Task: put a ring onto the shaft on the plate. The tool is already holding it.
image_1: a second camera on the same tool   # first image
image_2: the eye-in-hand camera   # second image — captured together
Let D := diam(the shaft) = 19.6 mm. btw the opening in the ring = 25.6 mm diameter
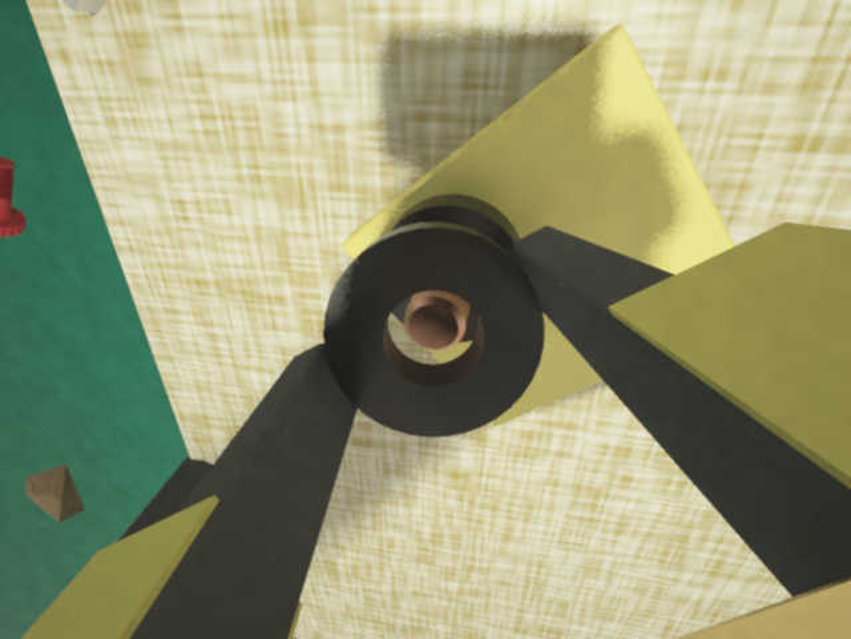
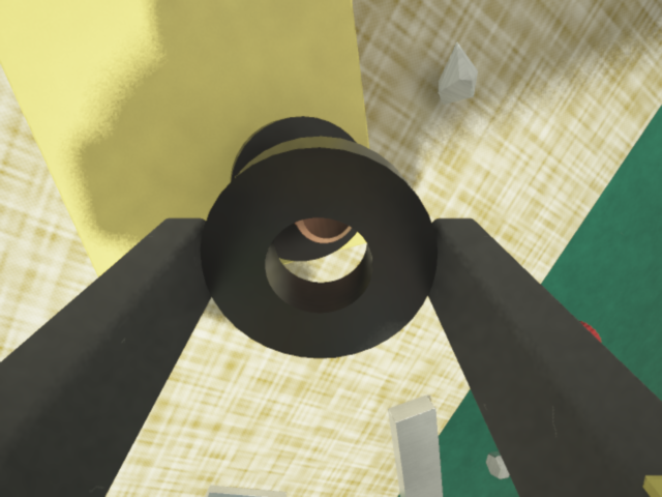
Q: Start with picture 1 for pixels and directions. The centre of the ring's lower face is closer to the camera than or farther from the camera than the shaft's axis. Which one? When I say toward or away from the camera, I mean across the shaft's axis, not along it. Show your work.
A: Picture 1: leading end at (432, 322), shaft at (433, 327)
Picture 2: leading end at (320, 242), shaft at (328, 213)
Let g be the gap along the axis, d the offset away from picture 1's camera, and s the offset to the right in picture 1
s ≈ -0.5 mm
In picture 1 it looks -1.4 mm out along the axis: 0.53 g + 0.85 d = -1.4
In picture 2 it looks 7.5 mm across the axis (down is positive): -1.0 d - 0.03 s = 7.5
Solving: g = 9.4 mm, d = -7.5 mm
Answer: Closer
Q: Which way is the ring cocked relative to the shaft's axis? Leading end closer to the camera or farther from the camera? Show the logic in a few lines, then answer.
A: Leading end at (432, 322)
10 mm back along its center line: (433, 333)
If it were straight, that would be at (426, 340)
The difference has a component of 8.2 px closer to the camera
At about 3.16 px/mm, that's 8.2 / 3.16 = 2.6 mm
Its rear end leans asin(2.6 / 10) = 15° that way, so its leading end points farther from the camera
Answer: Farther
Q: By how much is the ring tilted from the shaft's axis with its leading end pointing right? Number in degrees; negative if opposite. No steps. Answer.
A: -6
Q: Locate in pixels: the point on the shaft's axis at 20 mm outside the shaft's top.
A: (421, 364)
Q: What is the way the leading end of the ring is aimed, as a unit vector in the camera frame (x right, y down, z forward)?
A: [0.01, -0.32, 0.95]
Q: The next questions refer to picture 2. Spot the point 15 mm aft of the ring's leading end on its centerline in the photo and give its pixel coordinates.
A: (319, 267)
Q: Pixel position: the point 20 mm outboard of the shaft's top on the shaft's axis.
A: (348, 230)
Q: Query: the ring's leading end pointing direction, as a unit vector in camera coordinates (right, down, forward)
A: [0.00, -0.45, 0.89]
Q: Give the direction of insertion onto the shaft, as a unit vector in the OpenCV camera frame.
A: [-0.26, -0.33, 0.91]
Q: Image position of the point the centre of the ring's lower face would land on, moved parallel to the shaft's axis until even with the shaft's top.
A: (313, 233)
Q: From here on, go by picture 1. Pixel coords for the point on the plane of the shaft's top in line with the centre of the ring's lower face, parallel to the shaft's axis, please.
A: (437, 306)
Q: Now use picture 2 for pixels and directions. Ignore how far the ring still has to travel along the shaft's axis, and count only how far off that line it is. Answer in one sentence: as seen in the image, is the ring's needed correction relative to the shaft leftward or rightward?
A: Its needed correction is rightward.
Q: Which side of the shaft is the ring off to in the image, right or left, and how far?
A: Left, 4.7 mm
